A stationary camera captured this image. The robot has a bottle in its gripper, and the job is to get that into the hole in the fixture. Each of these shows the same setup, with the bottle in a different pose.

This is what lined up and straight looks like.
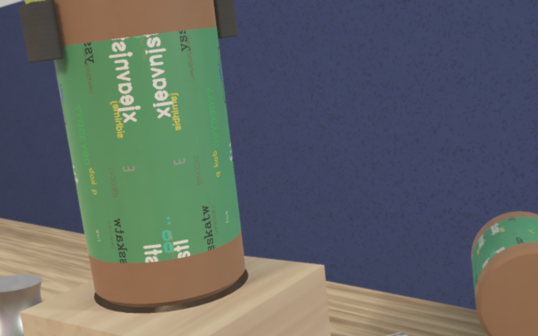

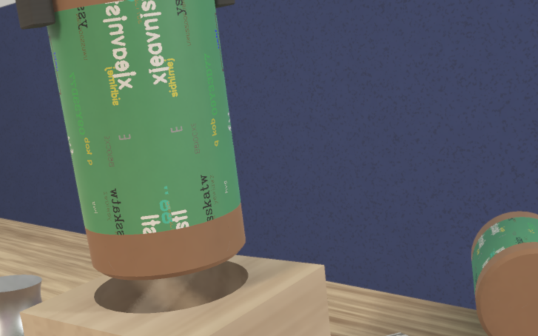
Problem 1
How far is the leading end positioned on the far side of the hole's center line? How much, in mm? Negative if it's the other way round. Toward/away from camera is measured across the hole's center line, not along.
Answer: -2.6
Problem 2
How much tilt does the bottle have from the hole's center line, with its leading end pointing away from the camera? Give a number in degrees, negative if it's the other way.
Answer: 0
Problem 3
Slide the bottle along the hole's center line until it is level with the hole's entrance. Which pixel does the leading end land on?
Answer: (174, 285)
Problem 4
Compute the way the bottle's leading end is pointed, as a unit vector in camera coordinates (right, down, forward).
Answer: [0.13, 0.96, 0.25]

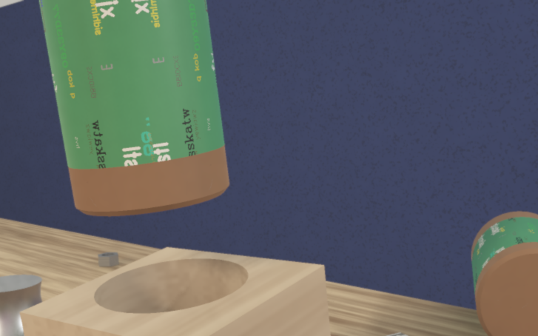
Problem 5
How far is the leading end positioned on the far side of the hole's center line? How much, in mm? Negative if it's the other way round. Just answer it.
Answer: 2.0
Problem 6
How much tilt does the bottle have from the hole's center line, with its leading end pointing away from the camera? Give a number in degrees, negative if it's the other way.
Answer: -2
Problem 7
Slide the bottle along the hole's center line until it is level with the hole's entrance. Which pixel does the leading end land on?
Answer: (166, 282)
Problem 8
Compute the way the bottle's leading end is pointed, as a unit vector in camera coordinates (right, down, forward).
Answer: [0.13, 0.97, 0.21]

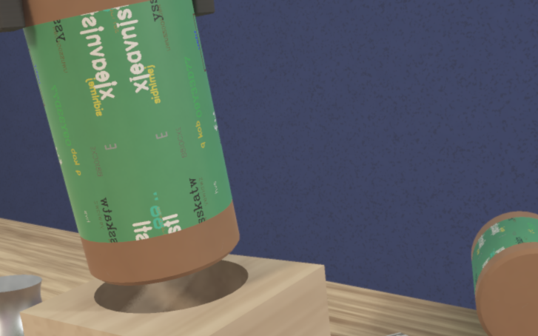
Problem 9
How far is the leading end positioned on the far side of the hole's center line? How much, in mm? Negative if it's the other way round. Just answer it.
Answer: -0.5
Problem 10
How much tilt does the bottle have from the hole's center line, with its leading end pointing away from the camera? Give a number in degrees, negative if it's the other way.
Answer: 2
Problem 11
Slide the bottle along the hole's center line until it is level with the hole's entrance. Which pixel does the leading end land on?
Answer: (170, 284)
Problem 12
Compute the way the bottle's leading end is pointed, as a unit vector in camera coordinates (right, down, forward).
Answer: [0.20, 0.94, 0.29]

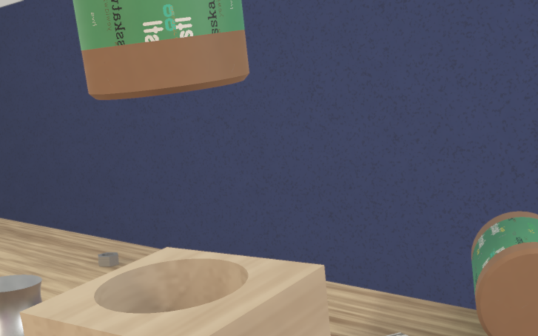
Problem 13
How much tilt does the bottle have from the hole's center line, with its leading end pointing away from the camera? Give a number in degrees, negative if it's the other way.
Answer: 0
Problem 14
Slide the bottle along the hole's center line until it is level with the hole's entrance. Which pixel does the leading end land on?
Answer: (196, 279)
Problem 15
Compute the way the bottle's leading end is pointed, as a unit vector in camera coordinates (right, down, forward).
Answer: [0.12, 0.96, 0.25]

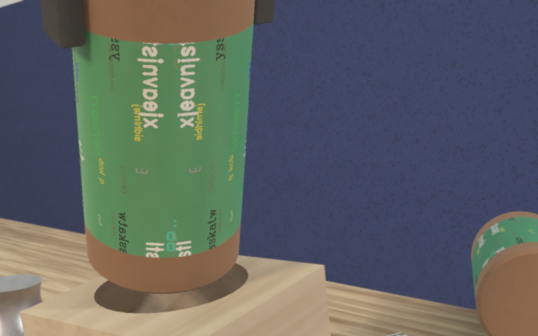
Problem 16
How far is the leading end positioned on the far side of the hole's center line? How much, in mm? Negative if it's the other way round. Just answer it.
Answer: 3.4
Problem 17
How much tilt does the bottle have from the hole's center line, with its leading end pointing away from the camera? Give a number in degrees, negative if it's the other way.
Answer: 18
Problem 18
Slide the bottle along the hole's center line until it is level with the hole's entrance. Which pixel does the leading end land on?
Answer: (167, 280)
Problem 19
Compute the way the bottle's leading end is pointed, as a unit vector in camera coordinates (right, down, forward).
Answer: [-0.04, 0.85, 0.53]

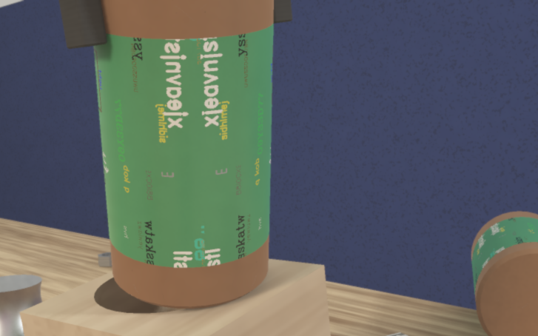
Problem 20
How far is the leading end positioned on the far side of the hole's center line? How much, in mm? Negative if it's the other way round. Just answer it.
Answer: -5.8
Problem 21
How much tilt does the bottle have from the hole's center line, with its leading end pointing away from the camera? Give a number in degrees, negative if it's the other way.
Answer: 11
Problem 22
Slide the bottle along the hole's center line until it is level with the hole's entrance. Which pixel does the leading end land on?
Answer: (192, 285)
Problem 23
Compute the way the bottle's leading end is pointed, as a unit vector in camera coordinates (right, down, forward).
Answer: [0.01, 0.91, 0.42]

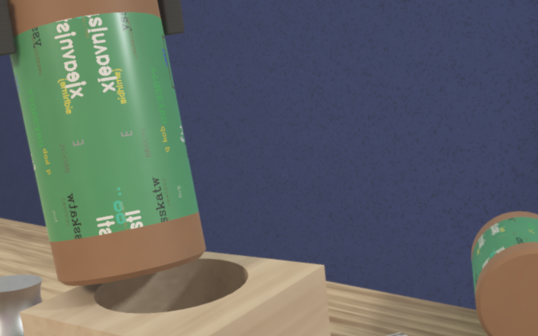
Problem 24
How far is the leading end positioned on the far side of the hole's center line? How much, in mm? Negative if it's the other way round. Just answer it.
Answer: 5.4
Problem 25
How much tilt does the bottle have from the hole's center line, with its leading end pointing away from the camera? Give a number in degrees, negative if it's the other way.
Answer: -10
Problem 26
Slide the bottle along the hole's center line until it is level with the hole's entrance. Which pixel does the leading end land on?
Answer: (136, 284)
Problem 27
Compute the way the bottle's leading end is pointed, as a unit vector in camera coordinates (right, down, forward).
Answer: [0.19, 0.98, 0.07]
